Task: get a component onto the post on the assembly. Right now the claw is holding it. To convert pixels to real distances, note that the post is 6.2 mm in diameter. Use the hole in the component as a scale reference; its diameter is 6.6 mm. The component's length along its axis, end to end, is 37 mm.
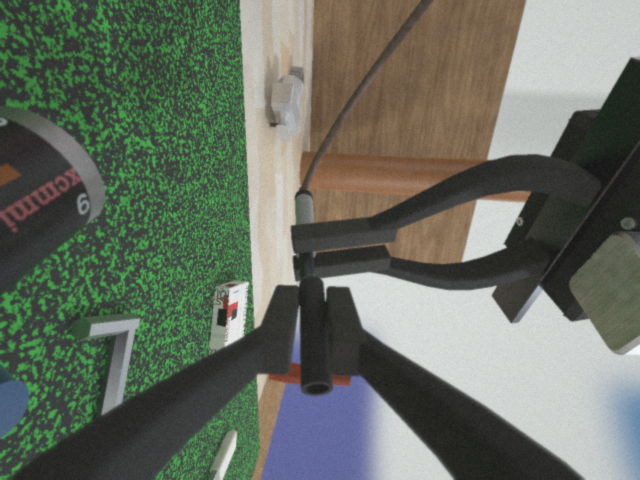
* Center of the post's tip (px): [307, 281]
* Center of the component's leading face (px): [311, 284]
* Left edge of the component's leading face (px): [298, 284]
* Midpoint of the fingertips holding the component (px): [312, 297]
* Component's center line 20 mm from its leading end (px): [314, 333]
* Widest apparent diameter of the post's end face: 13 px
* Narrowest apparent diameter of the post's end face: 8 px
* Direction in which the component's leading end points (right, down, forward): [-0.06, -0.68, 0.73]
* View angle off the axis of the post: 50°
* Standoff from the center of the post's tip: 4.9 mm
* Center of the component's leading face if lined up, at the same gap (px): [307, 291]
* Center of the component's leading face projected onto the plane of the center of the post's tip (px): [310, 273]
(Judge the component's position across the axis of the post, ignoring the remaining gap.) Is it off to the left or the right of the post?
right
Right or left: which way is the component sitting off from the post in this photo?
right
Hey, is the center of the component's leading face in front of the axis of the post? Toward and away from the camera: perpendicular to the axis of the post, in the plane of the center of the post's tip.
Yes
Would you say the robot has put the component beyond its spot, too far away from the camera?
No
